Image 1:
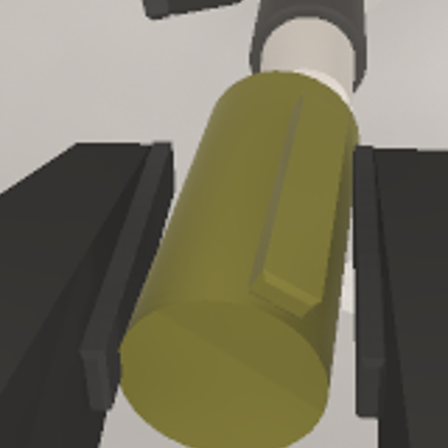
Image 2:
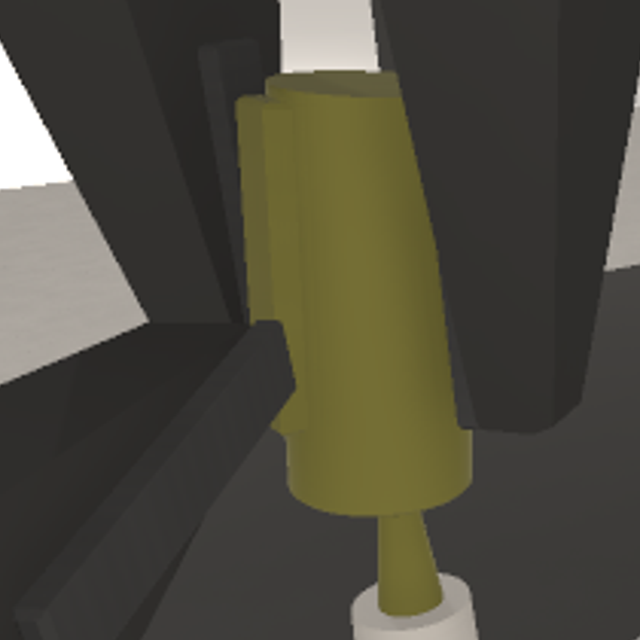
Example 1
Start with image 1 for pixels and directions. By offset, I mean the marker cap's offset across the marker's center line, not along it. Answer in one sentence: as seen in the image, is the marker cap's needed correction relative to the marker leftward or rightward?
Its needed correction is rightward.

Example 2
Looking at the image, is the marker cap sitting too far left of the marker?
Yes

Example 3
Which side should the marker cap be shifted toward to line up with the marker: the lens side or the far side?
the far side

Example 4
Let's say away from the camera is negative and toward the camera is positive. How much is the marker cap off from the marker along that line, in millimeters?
+4.6 mm

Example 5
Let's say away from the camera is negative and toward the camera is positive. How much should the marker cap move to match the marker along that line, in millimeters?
-4.6 mm

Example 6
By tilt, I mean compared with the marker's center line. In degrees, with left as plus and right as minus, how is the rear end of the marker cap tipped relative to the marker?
+4°

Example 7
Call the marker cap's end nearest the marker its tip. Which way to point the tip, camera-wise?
Away from the camera.

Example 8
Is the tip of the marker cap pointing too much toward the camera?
Yes

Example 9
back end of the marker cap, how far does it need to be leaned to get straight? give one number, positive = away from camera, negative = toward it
-3°
